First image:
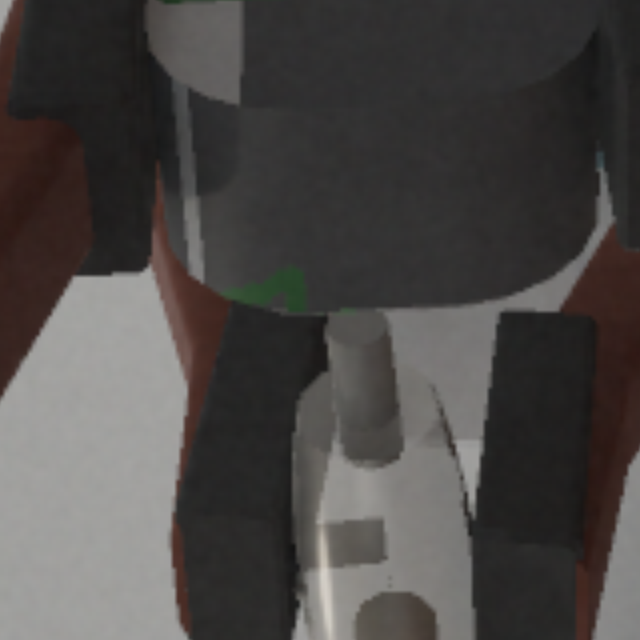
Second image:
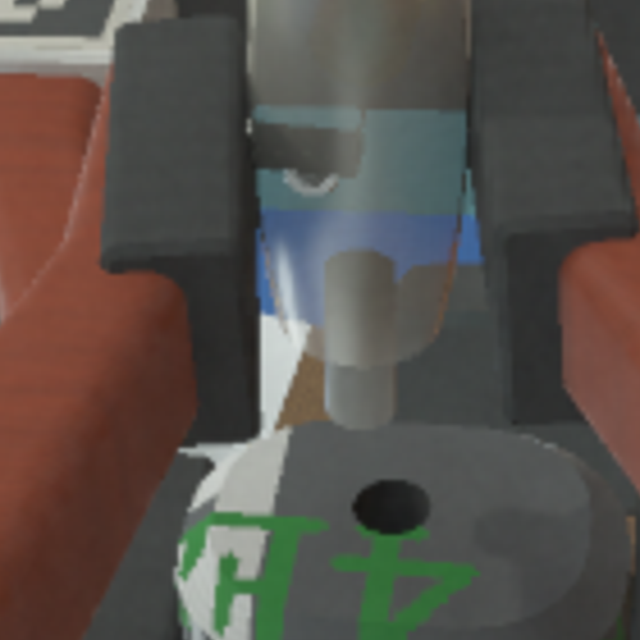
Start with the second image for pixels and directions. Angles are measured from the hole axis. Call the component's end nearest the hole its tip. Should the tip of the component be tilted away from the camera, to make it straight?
Yes

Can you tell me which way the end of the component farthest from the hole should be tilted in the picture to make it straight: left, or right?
Left

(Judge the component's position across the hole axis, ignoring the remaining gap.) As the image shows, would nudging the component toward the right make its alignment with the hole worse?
No

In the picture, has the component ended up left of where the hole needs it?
Yes
